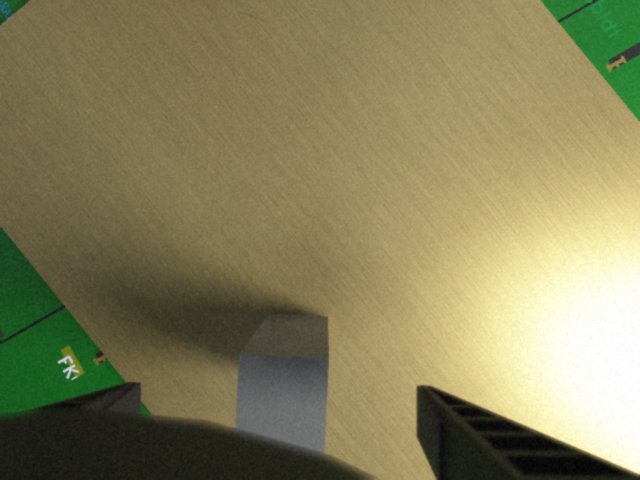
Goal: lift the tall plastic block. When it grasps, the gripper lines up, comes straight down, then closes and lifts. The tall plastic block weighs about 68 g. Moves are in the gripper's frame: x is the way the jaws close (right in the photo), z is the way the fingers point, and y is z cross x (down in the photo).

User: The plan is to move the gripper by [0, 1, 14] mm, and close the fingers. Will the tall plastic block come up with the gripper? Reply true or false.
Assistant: false

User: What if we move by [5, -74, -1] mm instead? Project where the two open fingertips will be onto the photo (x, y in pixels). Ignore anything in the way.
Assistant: [157, 161] and [435, 162]
